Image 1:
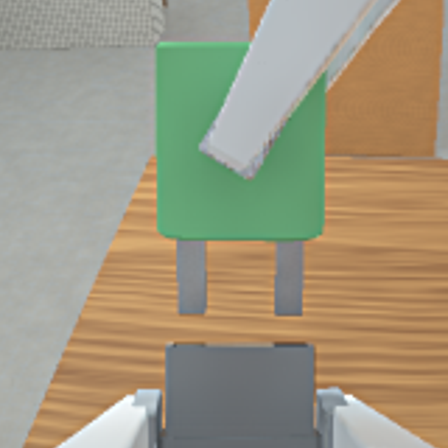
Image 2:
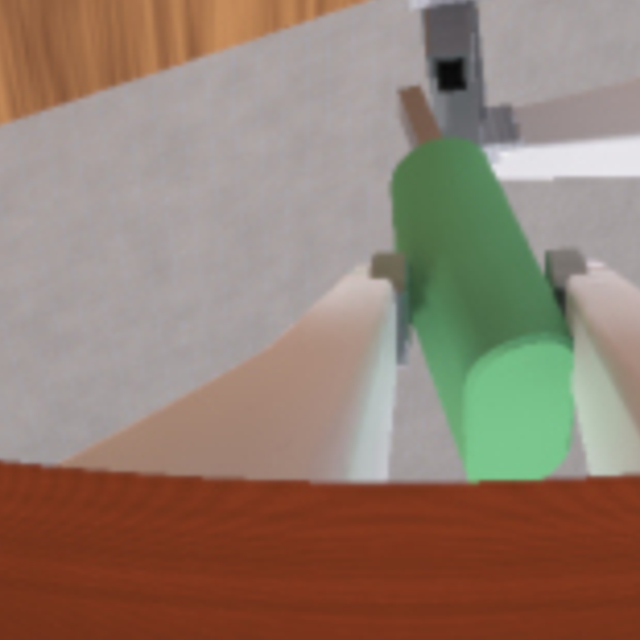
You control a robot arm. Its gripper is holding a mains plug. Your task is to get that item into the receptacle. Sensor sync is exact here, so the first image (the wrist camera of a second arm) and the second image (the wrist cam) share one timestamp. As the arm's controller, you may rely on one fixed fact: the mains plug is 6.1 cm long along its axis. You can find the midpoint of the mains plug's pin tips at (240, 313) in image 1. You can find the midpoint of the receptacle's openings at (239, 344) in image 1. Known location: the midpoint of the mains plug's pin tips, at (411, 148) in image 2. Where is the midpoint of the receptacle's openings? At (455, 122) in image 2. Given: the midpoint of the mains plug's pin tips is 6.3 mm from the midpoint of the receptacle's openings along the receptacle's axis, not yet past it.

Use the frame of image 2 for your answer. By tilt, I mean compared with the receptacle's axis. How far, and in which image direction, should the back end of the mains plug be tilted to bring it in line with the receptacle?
15° to the left
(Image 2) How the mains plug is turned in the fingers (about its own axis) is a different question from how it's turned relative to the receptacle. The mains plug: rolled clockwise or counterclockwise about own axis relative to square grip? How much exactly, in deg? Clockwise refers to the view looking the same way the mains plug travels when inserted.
0 degrees
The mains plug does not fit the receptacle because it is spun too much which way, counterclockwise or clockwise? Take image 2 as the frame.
clockwise
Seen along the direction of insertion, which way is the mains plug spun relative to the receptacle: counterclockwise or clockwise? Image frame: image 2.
It's spun clockwise.
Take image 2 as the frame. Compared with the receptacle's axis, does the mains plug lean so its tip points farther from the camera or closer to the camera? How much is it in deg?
Farther, 1 degree
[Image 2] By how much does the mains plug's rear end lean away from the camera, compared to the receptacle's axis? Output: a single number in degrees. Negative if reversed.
-1
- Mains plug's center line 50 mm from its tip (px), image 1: (240, 93)
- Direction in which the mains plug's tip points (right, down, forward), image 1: [0.00, 0.99, 0.14]
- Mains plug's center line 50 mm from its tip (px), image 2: (498, 363)
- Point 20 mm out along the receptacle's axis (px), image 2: (458, 200)
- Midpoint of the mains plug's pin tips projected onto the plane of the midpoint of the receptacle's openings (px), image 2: (411, 124)
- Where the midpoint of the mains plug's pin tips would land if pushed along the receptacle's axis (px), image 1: (240, 341)
